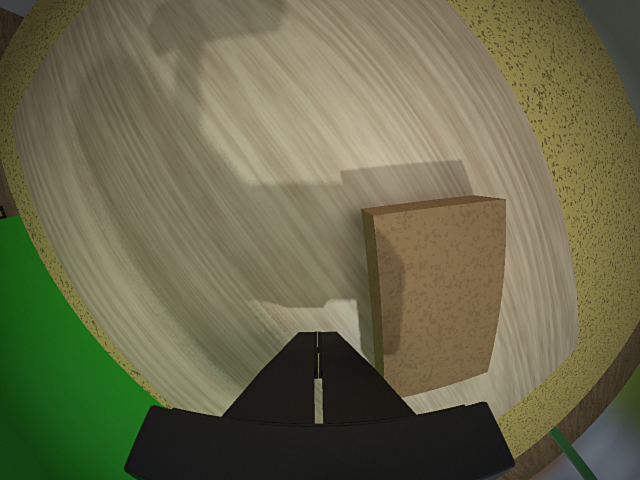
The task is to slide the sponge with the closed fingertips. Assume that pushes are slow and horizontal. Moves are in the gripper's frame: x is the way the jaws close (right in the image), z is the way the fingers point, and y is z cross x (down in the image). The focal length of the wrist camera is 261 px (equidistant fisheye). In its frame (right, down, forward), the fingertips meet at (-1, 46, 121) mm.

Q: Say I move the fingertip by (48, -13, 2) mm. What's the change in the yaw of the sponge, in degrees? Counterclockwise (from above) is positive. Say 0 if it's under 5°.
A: 0

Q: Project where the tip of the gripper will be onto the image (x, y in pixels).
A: (415, 306)

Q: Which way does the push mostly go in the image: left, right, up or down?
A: right

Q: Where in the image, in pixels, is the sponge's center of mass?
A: (436, 301)

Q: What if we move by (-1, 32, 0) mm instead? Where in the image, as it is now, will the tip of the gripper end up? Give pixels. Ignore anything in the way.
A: (316, 374)

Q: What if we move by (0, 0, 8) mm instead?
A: (317, 324)

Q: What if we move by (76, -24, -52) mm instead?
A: (531, 360)

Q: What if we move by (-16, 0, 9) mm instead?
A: (287, 322)

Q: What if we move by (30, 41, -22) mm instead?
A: (374, 411)
